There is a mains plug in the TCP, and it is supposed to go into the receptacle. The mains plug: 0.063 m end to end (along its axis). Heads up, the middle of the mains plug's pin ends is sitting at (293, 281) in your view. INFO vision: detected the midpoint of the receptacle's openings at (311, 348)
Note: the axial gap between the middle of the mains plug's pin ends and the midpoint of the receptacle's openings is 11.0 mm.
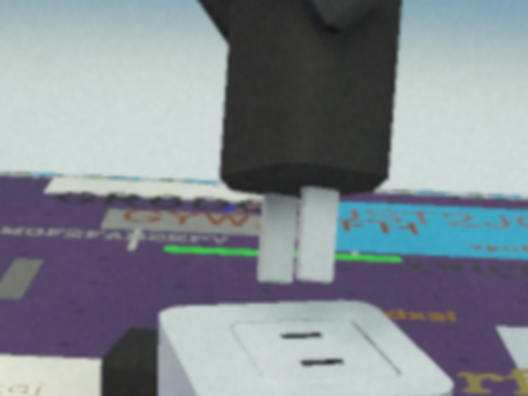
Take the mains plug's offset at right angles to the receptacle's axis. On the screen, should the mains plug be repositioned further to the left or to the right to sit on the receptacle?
It should be repositioned further to the right.

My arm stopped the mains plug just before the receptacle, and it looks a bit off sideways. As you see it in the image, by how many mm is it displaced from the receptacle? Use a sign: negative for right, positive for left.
+3.7 mm

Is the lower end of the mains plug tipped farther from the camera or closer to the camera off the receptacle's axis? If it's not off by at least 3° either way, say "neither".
Closer

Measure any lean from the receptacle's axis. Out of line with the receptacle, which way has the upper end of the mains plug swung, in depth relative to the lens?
Away from the lens

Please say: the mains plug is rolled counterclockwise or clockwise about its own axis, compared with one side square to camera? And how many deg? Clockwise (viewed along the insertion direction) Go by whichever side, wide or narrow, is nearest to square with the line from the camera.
Counterclockwise, 31°

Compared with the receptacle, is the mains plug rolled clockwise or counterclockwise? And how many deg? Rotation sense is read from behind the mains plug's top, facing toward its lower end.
Counterclockwise, 15°

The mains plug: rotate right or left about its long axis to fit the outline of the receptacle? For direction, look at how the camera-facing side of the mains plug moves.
Left

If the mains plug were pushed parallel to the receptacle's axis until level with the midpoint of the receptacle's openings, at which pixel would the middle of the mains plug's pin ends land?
(290, 343)

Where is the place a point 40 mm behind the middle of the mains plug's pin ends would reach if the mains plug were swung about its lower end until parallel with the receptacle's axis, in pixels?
(308, 34)

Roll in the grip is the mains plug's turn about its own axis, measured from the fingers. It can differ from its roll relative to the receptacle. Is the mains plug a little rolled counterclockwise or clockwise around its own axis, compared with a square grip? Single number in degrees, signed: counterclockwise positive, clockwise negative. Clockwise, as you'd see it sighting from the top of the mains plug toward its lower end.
12

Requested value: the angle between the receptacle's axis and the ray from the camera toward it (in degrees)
69°
